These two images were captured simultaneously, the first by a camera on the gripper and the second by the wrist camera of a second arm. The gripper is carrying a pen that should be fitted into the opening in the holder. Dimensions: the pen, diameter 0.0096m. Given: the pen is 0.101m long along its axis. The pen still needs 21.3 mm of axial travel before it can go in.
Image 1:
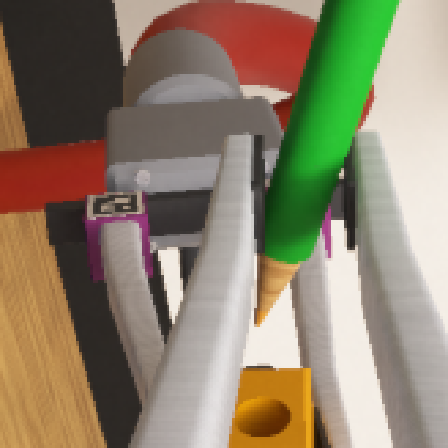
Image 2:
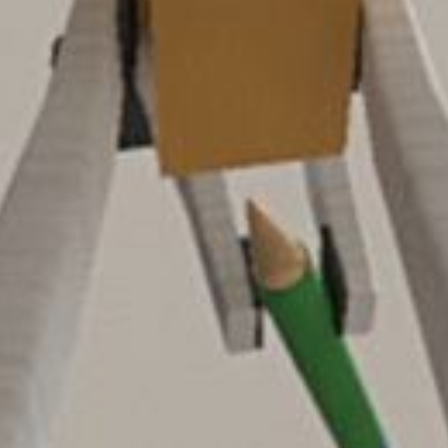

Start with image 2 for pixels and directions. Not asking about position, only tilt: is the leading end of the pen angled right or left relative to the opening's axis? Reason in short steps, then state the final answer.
Leading end at (248, 200)
50 mm back along its center line: (319, 351)
If it were straight, that would be at (245, 393)
The difference has a component of 73.4 px right
At about 6.01 px/mm, that's 73.4 / 6.01 = 12.2 mm
Its rear end leans asin(12.2 / 50) = 14° that way, so its leading end points left
=> Left
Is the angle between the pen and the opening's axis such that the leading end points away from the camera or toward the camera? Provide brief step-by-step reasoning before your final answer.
Leading end at (248, 200)
50 mm back along its center line: (319, 351)
If it were straight, that would be at (245, 393)
The difference has a component of 36.2 px away from the camera
At about 5.01 px/mm, that's 36.2 / 5.01 = 7.2 mm
Its rear end leans asin(7.2 / 50) = 8° that way, so its leading end points toward the camera
=> Toward
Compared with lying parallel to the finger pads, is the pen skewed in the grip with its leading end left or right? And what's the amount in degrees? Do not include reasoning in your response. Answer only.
Left, 15°
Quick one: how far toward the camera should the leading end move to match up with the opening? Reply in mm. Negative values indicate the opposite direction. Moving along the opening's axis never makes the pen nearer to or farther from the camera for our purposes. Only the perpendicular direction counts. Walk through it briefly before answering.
Leading end at (248, 200), opening at (250, 89)
Gap along the axis ≈ 21.3 mm
Pushed straight in, it lands at (250, 90)
Its miss has a component of 0.9 px toward the camera
Scale that way ≈ 5.66 px/mm
Offset = 0.9 / 5.66 = 0.2 mm
=> -0.2
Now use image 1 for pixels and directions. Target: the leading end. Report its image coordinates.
(257, 325)
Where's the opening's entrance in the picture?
(262, 417)
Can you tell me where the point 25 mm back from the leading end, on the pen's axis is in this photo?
(293, 212)
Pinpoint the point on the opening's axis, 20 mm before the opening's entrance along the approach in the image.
(257, 332)
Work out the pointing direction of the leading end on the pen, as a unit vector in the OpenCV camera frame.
[-0.24, 0.75, 0.62]
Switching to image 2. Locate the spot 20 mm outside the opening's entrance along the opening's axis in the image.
(248, 193)
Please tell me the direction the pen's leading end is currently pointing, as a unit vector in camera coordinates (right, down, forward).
[-0.26, -0.61, -0.75]
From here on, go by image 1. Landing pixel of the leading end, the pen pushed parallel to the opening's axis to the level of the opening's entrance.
(262, 416)
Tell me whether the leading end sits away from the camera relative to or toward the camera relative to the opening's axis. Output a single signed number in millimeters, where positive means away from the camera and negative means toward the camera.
+0.2
